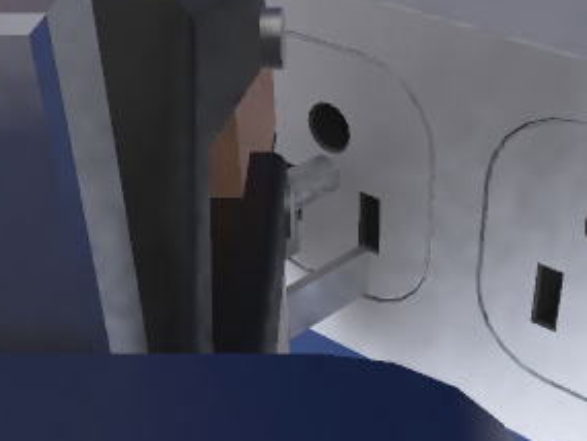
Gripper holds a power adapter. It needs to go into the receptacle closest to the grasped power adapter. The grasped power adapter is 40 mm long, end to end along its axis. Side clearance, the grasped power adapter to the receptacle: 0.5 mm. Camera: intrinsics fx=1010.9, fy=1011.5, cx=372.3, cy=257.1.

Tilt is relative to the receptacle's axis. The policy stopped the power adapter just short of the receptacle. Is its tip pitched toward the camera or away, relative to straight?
Its tip is pitched toward the camera.

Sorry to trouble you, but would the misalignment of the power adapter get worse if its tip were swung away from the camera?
No

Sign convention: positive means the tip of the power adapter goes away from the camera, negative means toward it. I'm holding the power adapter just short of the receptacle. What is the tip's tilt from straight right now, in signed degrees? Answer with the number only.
-6

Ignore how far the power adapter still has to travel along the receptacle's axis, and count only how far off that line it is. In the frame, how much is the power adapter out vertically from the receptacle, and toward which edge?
4 mm, toward the bottom edge

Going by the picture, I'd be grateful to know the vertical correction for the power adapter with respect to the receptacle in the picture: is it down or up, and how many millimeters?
Up, 4 mm

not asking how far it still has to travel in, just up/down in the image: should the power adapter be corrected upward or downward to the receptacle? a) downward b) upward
b

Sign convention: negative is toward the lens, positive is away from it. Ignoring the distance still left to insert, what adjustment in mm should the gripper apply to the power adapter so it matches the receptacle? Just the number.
-2

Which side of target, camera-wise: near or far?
Far.

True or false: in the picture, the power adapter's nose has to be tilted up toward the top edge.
True
